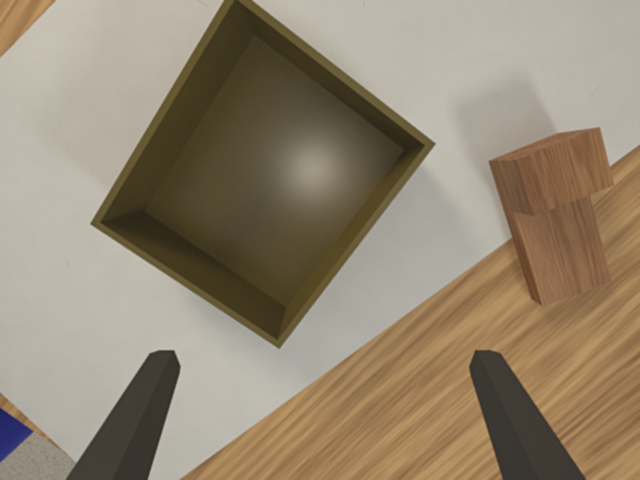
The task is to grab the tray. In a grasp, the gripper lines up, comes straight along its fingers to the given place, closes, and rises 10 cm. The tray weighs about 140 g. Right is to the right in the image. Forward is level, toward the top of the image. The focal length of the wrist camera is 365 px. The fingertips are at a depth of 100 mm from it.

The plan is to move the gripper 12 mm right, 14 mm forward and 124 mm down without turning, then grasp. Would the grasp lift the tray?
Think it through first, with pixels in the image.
Open fingertips: (276, 230) and (411, 229)
Their height above the table: 30 mm
Way in: clear.
The fingers overlap it by 27 mm from their tips.
Width at the pads: 21 mm
Once gripped, the pads press on it head-on.
Weight: about 140 g
Center of mass: (268, 182)
The pads can hold that.
Answer: Yes

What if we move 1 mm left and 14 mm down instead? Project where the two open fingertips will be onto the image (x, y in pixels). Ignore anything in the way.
(192, 335) and (452, 335)

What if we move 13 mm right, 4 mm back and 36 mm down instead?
(249, 317) and (466, 316)

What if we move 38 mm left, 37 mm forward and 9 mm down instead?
(47, 219) and (334, 218)
